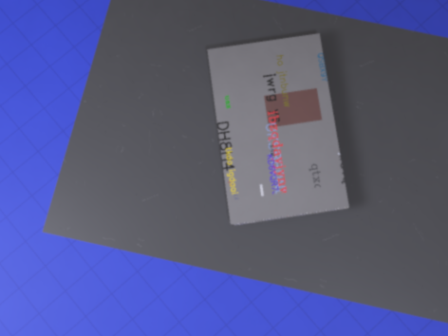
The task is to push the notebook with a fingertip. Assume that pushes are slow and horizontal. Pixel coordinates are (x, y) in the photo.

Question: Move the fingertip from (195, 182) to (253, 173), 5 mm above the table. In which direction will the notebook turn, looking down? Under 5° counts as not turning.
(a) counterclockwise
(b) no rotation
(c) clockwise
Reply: a
